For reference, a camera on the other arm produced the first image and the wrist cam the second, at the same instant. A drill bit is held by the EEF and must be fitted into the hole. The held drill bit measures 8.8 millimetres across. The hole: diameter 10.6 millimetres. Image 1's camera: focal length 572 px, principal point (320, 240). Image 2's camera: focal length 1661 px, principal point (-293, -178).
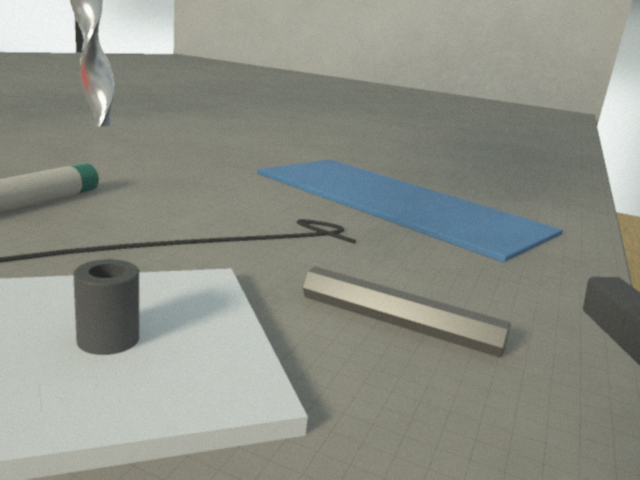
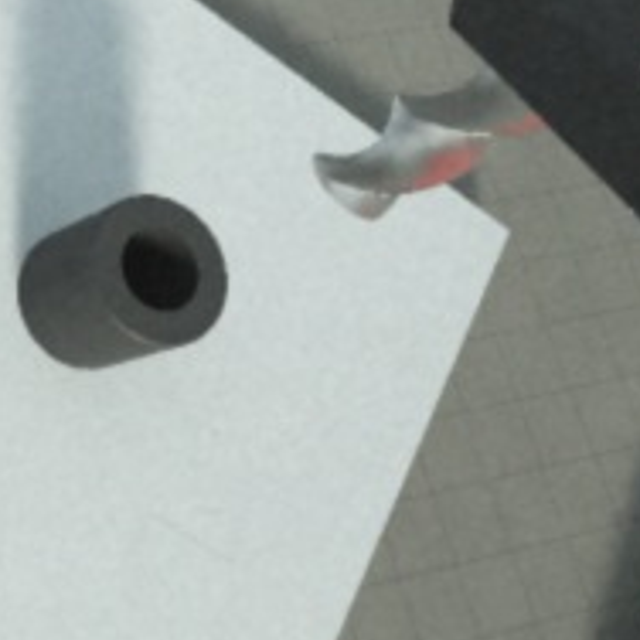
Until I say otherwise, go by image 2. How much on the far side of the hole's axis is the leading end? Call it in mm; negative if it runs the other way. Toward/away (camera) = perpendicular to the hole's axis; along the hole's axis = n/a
-0.7

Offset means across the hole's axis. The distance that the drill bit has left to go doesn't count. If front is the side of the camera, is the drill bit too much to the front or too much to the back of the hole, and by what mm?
Too much to the front, 0.7 mm.

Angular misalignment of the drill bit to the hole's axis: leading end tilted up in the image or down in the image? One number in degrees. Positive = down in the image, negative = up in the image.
4

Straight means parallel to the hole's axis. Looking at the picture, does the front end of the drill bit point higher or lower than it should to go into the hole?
lower

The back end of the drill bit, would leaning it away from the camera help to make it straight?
Yes

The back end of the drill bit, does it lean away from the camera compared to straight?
No
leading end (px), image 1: (103, 126)
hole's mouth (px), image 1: (106, 270)
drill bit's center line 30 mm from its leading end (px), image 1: (87, 12)
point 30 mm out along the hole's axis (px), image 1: (104, 175)
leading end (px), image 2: (345, 186)
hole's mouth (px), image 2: (160, 269)
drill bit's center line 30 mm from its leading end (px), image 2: (472, 106)
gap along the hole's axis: 44.1 mm
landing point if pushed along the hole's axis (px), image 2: (151, 261)
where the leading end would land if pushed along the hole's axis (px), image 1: (107, 268)
